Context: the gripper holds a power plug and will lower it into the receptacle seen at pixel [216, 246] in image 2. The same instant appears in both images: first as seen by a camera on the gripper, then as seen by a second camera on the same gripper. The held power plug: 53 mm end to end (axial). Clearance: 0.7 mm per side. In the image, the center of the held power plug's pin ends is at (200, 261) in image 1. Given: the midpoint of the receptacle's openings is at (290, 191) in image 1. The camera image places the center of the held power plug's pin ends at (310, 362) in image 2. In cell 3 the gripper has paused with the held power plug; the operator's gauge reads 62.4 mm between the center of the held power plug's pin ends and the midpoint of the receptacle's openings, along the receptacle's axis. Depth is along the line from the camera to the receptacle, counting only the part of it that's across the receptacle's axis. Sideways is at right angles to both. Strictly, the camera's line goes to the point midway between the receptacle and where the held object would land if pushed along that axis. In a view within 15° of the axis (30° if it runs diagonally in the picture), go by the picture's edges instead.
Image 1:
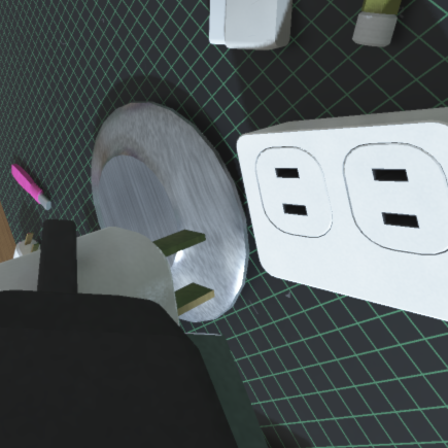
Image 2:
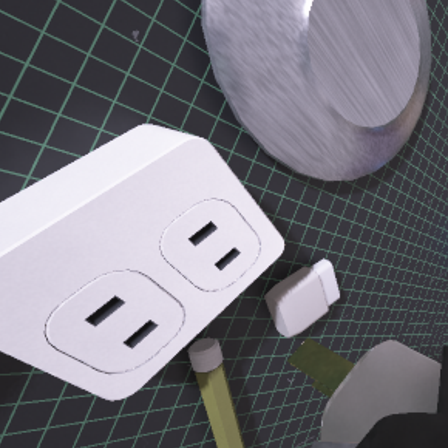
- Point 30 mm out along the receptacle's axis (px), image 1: (235, 215)
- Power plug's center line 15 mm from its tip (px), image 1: (152, 283)
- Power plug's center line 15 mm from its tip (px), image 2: (356, 391)
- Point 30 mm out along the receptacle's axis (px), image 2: (273, 274)
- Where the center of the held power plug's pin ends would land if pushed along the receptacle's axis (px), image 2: (174, 280)
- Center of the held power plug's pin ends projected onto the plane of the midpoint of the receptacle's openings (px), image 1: (335, 194)

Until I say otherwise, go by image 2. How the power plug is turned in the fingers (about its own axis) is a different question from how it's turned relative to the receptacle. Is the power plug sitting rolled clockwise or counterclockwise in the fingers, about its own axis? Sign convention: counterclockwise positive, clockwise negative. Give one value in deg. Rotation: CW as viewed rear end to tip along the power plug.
26.8

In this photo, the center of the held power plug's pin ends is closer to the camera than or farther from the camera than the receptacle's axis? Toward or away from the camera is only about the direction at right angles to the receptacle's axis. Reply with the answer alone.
Closer

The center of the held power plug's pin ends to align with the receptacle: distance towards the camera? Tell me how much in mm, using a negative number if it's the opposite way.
-3.4

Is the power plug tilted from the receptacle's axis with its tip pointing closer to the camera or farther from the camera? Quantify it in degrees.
1.4° closer

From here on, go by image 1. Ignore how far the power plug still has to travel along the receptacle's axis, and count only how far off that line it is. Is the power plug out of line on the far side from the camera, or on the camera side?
On the camera side, 13.4 mm.
